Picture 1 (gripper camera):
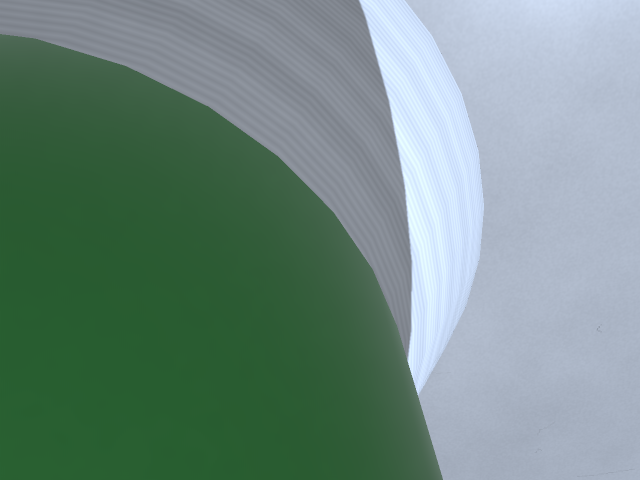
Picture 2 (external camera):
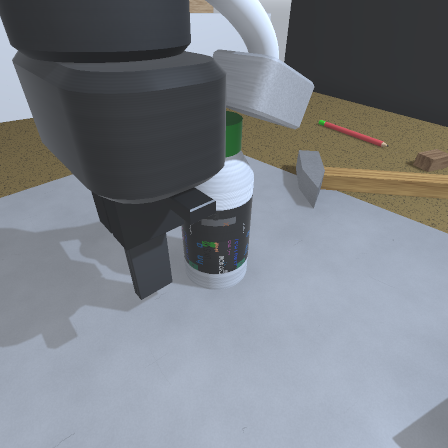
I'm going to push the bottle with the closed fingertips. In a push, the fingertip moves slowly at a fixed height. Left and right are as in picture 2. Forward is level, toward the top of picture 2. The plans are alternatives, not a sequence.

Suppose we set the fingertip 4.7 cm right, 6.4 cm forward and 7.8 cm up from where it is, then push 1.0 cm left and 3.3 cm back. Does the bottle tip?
Yes.

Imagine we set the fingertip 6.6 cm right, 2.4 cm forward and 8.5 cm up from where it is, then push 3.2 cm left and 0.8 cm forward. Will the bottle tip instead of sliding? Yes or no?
Yes
